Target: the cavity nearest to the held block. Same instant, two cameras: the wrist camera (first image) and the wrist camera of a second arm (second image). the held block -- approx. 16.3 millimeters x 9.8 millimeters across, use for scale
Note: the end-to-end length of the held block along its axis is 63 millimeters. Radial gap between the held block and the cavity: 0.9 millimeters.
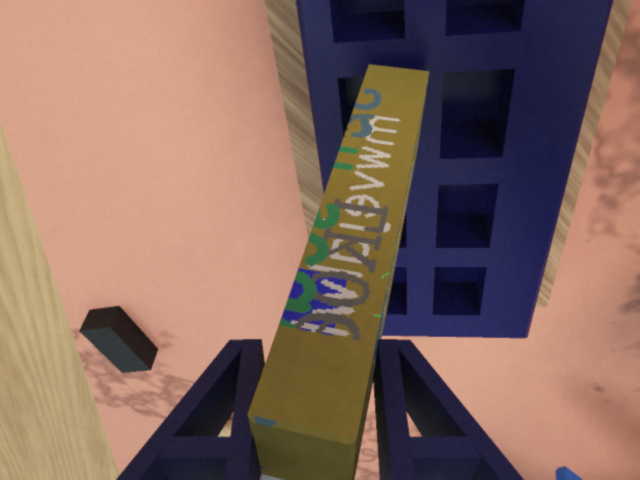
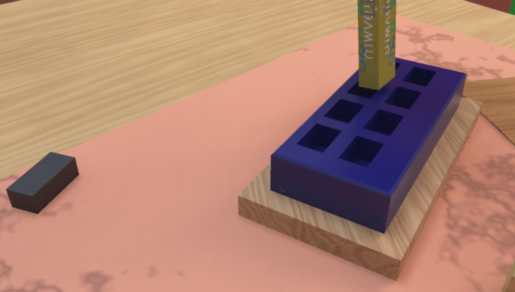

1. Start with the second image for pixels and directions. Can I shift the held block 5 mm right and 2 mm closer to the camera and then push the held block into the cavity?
Not yet. That move goes the wrong way. Tilt the held block's rear end 7° right and 2° closer to the camera, pivoting on its tip. Turn it 7° counterclockwise, as seen from its rear end. Move the held block 5 mm left and 2 mm closer to the camera. Then slide it straight in.
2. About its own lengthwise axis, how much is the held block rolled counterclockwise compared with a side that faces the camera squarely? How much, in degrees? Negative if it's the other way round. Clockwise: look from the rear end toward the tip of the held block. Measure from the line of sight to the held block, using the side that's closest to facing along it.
-27
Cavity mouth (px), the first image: (373, 121)
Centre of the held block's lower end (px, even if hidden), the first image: (394, 109)
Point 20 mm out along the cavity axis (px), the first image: (368, 193)
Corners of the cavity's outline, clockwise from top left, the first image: (337, 77), (405, 74), (405, 160), (345, 161)
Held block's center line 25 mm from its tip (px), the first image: (369, 205)
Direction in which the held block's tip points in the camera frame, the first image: [0.23, -0.71, 0.67]
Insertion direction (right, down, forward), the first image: [0.10, -0.71, 0.69]
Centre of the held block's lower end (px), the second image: (377, 82)
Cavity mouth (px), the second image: (365, 87)
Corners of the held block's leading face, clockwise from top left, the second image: (360, 86), (376, 74), (393, 77), (378, 90)
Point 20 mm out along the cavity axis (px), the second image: (370, 47)
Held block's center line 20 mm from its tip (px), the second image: (377, 40)
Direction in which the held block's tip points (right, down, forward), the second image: [0.12, 0.86, 0.50]
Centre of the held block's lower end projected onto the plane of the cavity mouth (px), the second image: (376, 86)
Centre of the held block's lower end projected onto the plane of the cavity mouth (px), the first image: (394, 102)
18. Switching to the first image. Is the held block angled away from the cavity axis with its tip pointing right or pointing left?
Right
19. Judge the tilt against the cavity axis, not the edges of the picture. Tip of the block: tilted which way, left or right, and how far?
8° to the right
